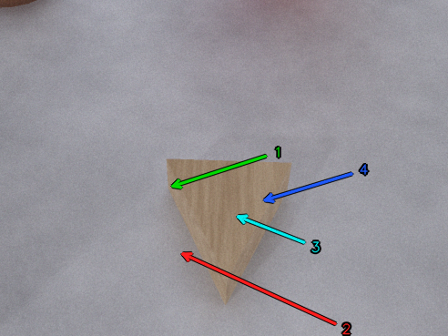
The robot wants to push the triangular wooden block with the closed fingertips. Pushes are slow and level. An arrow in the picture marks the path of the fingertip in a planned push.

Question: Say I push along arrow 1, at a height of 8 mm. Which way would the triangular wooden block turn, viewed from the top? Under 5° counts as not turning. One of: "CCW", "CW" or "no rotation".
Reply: CCW

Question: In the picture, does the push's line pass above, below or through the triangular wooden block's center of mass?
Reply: Above it

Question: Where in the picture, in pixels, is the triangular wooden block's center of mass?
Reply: (227, 210)
